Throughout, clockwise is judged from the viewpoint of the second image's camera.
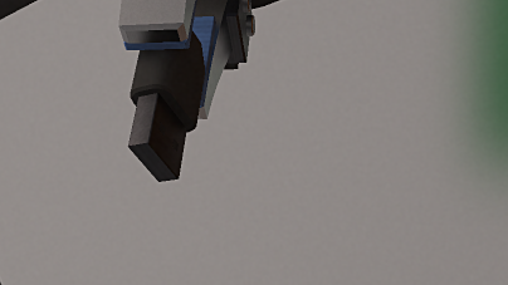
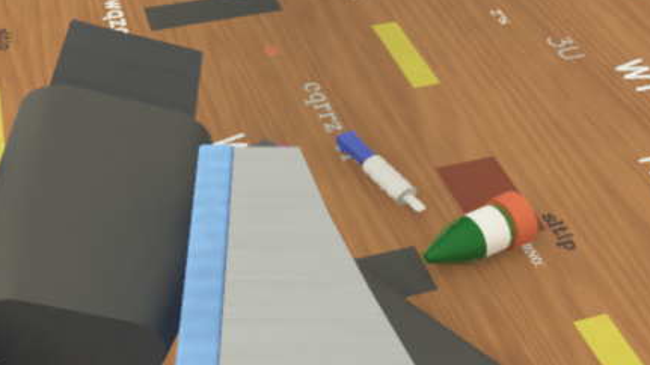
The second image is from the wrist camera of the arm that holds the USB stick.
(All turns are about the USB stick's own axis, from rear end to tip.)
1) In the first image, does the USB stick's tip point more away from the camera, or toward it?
Toward
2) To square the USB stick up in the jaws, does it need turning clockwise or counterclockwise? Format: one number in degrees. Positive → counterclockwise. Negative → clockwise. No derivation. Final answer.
16.9
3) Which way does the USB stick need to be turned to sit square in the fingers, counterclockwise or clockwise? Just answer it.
Counterclockwise
